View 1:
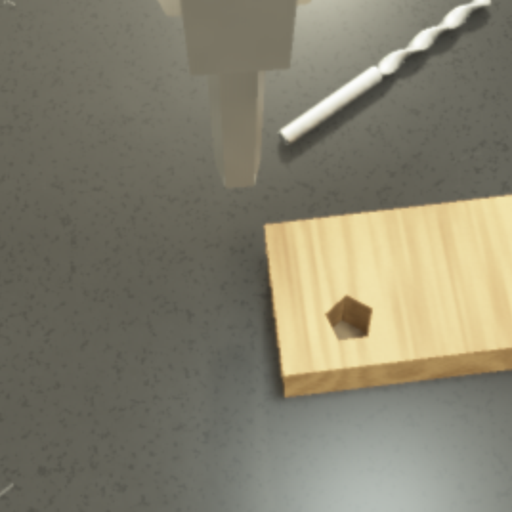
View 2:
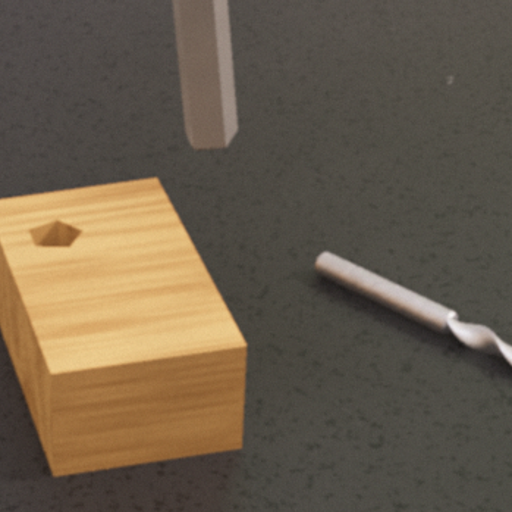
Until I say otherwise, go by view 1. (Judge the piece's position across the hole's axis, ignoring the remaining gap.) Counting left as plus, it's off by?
25.2 mm
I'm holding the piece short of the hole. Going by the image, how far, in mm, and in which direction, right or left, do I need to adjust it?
25.2 mm, right
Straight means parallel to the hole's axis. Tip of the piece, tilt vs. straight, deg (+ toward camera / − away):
-7°
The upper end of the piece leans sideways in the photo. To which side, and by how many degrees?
Right, 3°
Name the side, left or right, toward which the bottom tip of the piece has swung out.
left
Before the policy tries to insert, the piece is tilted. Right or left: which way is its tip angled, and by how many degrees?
Left, 3 degrees
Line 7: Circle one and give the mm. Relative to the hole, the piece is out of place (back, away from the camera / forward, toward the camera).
Back, away from the camera, 34.4 mm
